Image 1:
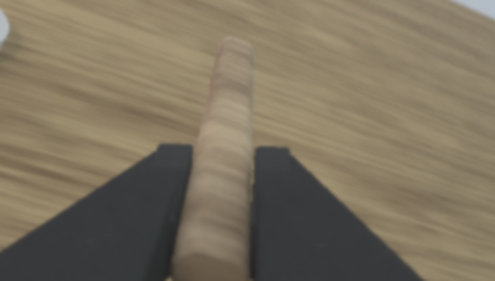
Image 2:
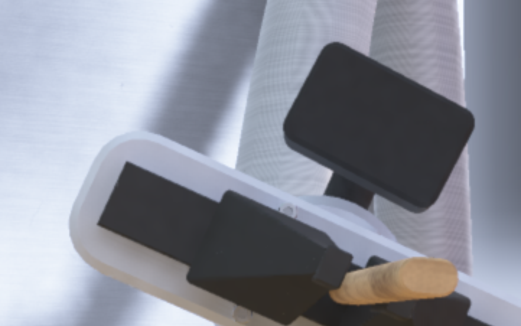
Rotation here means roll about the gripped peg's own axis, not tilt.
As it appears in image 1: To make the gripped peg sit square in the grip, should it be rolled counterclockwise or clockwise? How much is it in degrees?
counterclockwise, 19.1 degrees

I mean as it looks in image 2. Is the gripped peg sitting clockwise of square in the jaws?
no

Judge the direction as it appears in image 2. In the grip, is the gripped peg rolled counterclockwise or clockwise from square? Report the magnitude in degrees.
counterclockwise, 19.1 degrees

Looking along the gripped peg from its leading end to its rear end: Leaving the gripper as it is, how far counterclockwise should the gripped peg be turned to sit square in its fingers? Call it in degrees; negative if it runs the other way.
-19.1
